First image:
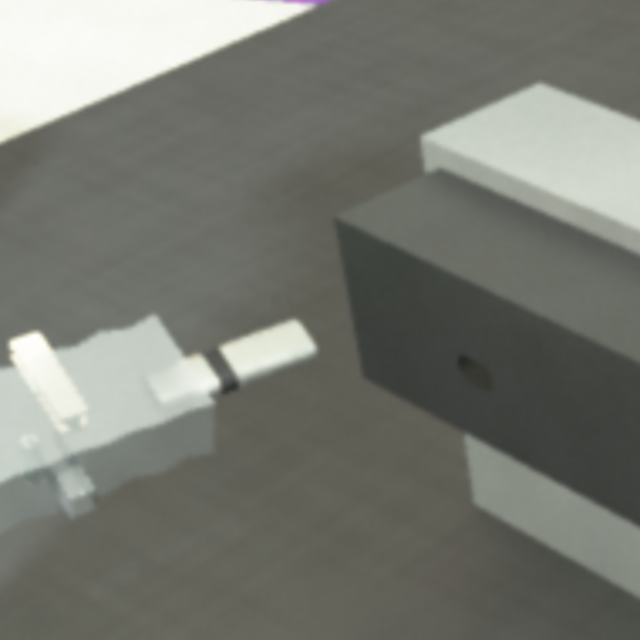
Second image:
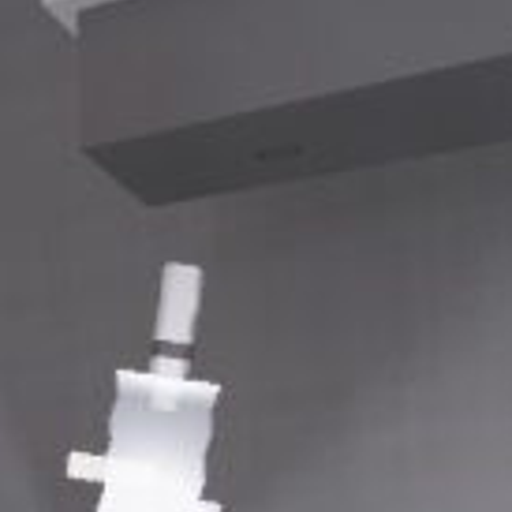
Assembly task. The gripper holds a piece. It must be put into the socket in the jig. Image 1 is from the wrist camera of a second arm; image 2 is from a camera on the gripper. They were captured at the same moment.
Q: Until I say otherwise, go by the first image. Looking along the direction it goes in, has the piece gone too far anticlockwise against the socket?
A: No

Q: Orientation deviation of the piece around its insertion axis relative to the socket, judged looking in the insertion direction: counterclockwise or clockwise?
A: clockwise

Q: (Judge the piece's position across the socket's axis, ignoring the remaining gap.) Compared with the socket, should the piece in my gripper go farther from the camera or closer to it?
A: It should go closer to the camera.

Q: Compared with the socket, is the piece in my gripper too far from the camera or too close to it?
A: It's too far from the camera.

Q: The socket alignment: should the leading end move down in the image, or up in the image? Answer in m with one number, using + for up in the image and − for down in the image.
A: -0.0101

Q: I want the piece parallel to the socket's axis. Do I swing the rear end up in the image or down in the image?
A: down

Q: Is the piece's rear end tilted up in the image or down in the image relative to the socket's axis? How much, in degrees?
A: up, 6.5°

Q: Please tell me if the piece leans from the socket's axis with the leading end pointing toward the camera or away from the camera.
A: toward

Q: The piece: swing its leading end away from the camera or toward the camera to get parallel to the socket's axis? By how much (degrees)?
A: away, 6.5°
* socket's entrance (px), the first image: (475, 373)
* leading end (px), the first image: (305, 339)
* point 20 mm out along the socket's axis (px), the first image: (306, 466)
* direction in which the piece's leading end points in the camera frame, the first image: [0.77, -0.38, 0.51]
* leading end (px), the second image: (184, 268)
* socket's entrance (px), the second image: (279, 152)
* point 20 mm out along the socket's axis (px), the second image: (276, 345)
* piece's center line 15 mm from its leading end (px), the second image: (163, 411)
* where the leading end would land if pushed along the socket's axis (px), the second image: (184, 144)
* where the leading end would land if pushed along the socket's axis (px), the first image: (409, 287)
